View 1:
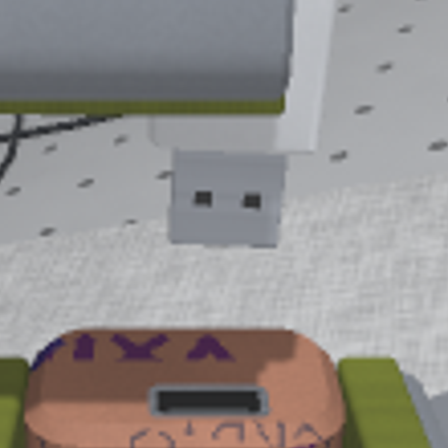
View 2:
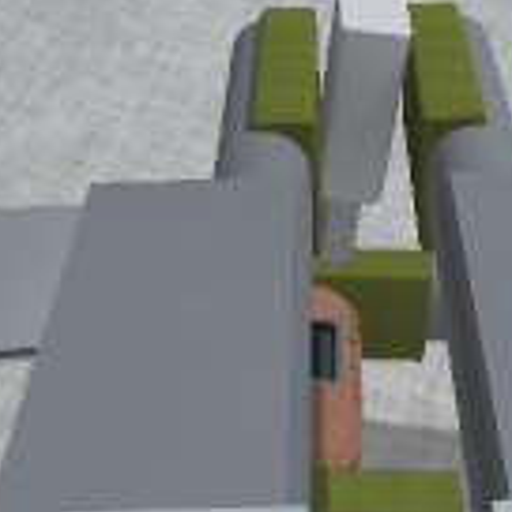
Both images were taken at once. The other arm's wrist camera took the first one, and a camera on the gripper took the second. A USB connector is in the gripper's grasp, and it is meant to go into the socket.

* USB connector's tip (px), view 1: (222, 238)
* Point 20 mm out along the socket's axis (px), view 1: (212, 252)
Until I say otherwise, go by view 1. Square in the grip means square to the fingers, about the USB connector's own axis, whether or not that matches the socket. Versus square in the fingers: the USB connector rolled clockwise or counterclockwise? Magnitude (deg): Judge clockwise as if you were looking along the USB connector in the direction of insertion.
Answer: 0°
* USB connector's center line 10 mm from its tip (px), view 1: (229, 154)
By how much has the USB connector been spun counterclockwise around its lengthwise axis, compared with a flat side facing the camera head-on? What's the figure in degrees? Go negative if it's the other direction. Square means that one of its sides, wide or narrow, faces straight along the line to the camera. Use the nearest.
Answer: 5
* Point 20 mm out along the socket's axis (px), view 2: (338, 250)
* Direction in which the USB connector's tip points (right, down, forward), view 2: [-0.13, 0.91, 0.38]
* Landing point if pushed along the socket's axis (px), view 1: (217, 398)
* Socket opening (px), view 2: (321, 349)
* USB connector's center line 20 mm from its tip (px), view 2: (354, 122)
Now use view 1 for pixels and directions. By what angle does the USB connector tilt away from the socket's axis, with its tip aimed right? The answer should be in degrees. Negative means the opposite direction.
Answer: -3
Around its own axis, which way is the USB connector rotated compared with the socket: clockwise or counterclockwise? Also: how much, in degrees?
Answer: 0°
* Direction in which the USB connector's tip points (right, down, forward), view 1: [-0.05, 0.86, 0.50]
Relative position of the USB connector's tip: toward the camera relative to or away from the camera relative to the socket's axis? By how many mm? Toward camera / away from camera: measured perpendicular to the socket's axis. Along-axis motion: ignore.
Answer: 0.8 mm away
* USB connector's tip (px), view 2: (335, 237)
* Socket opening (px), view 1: (208, 401)
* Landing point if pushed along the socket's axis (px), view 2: (317, 344)
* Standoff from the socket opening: 21.4 mm
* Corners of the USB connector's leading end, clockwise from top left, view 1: (168, 227), (273, 232), (277, 249), (169, 244)
